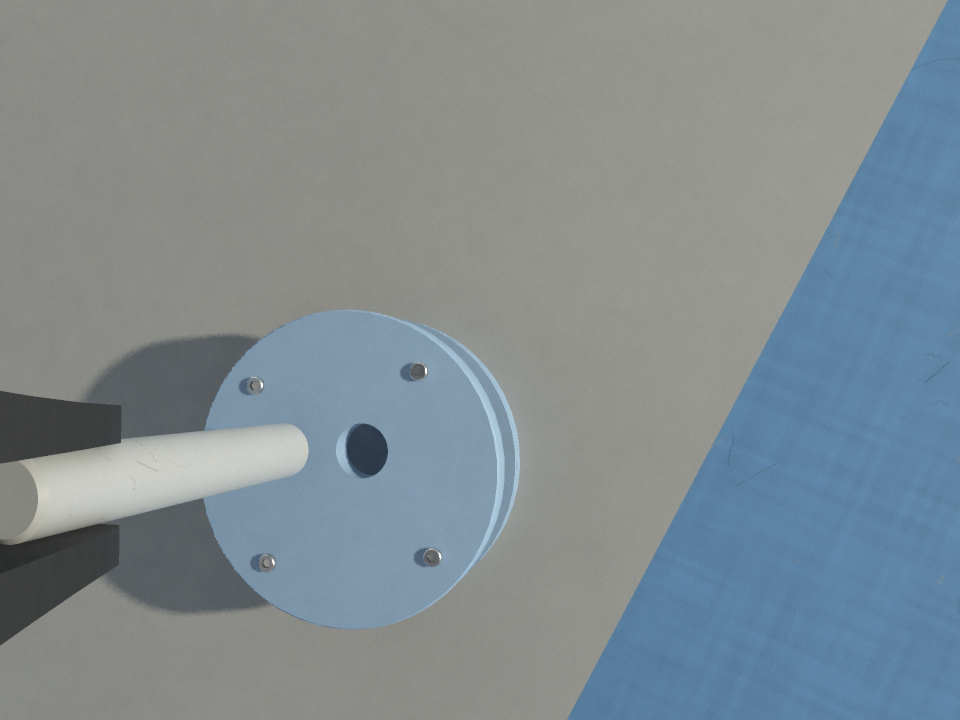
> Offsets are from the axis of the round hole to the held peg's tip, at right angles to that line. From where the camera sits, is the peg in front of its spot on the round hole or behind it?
behind

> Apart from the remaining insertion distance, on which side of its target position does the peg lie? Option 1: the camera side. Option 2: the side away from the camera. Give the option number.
2

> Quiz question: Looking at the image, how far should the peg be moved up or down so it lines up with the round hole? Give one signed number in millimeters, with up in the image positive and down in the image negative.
-4 mm

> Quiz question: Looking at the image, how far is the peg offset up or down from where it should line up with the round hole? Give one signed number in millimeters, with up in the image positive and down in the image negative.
+4 mm
